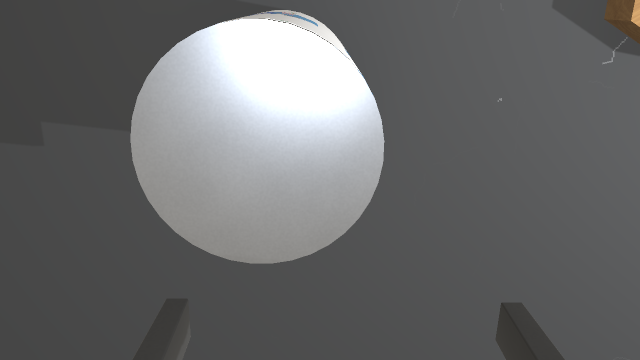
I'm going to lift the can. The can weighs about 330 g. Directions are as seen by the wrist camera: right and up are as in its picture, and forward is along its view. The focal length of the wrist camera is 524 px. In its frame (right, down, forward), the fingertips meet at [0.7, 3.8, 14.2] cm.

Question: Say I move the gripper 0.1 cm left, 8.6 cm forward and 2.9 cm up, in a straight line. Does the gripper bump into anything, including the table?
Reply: No

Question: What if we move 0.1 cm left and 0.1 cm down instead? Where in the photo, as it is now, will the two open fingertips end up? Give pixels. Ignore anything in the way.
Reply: [184, 323] and [492, 326]

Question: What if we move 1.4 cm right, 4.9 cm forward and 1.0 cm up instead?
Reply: [262, 255] and [491, 258]

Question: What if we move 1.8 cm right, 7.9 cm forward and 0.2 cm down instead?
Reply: [278, 273] and [476, 276]
